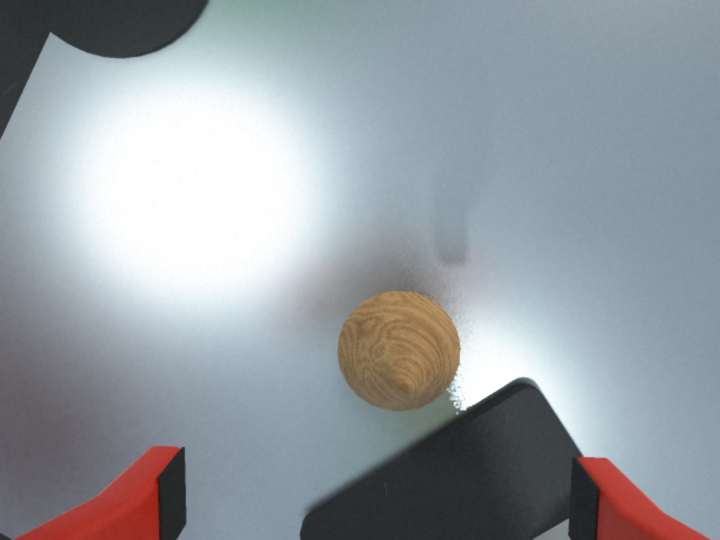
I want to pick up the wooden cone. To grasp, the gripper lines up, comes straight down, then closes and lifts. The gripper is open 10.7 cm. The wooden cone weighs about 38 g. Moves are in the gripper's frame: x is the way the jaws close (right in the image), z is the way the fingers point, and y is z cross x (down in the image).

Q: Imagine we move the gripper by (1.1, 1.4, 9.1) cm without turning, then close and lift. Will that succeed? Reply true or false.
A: false

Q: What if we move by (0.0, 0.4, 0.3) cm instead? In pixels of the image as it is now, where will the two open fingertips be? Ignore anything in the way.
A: (189, 492) and (565, 502)

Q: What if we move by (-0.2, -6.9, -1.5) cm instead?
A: (151, 245) and (598, 251)

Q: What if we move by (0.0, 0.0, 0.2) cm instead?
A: (188, 481) and (566, 491)

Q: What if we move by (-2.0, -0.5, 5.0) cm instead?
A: (177, 406) and (470, 413)

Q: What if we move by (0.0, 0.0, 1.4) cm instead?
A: (201, 462) and (554, 472)
